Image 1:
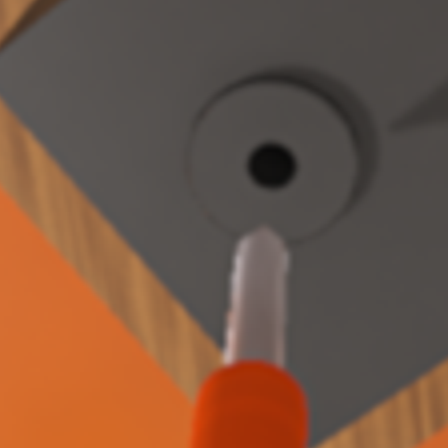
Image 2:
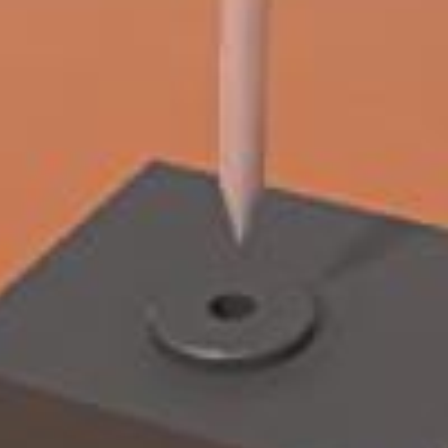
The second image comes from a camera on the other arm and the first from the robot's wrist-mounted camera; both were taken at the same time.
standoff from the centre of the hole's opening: 10.0 mm
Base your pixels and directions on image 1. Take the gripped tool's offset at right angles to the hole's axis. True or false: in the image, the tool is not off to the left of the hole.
True
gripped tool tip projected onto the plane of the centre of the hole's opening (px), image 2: [243, 320]
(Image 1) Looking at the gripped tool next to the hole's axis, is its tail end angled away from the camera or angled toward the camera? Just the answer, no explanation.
toward
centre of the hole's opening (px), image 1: [272, 166]
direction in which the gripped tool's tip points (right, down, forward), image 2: [-0.04, 0.88, 0.48]
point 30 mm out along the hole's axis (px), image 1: [244, 282]
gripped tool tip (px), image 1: [264, 228]
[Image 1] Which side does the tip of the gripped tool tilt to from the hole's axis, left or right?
left
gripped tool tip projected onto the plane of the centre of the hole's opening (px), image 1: [272, 193]
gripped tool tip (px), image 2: [240, 240]
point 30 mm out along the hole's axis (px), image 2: [223, 54]
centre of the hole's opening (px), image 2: [232, 306]
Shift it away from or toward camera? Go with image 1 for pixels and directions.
Toward
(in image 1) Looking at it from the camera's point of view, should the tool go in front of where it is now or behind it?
front
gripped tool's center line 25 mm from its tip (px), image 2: [246, 16]
